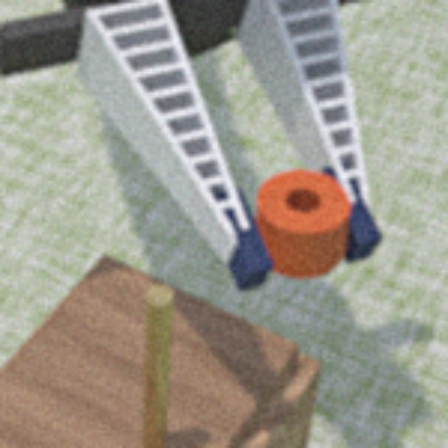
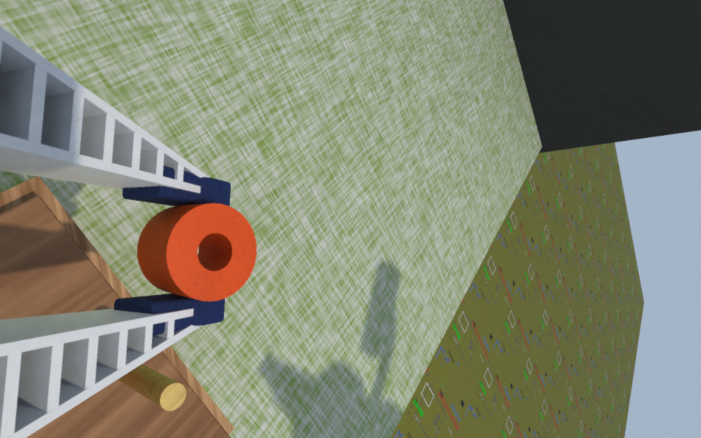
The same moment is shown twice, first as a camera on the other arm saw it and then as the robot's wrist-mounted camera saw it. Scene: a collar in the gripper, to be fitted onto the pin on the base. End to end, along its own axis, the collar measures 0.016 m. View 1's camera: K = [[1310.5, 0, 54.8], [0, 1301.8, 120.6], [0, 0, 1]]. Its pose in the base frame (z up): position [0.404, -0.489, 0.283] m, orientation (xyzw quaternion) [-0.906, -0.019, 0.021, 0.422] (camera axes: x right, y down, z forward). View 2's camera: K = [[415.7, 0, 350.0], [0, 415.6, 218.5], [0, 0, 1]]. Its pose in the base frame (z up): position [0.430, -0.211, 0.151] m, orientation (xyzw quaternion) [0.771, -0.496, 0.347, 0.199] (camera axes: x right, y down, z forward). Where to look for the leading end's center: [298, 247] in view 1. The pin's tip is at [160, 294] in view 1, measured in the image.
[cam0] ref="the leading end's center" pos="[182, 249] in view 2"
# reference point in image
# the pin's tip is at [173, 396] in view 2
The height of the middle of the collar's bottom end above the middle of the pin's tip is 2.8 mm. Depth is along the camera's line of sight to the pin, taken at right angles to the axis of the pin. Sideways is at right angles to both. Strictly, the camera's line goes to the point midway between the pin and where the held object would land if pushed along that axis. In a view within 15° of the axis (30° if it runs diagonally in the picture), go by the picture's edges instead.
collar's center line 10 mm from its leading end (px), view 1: [301, 219]
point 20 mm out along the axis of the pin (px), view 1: [162, 237]
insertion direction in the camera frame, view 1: [0.02, 0.77, 0.64]
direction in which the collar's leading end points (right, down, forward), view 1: [0.05, 0.76, 0.65]
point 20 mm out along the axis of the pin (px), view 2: [213, 419]
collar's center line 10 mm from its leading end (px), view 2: [201, 250]
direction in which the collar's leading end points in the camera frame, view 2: [-0.73, 0.01, 0.68]
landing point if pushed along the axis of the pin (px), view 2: [177, 249]
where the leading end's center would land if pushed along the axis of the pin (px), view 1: [297, 255]

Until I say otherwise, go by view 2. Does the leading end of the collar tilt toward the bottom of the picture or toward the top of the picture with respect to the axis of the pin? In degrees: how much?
1° up

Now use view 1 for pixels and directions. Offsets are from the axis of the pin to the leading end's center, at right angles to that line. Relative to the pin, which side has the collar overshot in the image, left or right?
Right
